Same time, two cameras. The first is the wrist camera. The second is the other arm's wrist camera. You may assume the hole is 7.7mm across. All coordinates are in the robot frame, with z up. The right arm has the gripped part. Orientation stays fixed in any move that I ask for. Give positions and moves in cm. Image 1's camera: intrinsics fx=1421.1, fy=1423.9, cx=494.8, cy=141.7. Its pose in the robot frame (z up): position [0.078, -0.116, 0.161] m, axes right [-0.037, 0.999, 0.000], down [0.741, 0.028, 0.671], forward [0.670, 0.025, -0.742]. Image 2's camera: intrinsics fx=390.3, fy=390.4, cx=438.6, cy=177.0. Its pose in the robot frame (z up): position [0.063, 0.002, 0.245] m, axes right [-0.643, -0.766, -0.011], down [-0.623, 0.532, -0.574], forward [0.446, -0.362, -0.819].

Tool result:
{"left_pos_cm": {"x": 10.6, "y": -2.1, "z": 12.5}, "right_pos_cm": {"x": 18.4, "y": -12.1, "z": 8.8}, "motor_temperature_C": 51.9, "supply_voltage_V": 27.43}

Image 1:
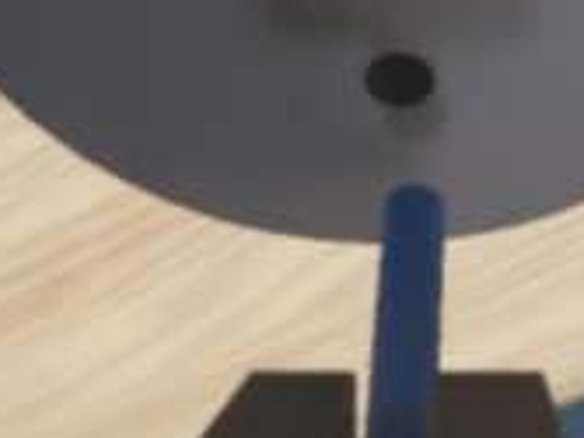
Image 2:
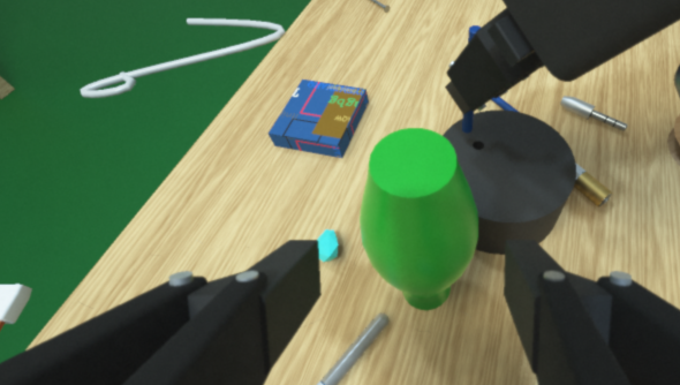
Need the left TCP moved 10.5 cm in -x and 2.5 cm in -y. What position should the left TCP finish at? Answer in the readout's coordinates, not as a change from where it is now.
{"x": 0.1, "y": -4.6, "z": 12.5}
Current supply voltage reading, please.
27.43 V
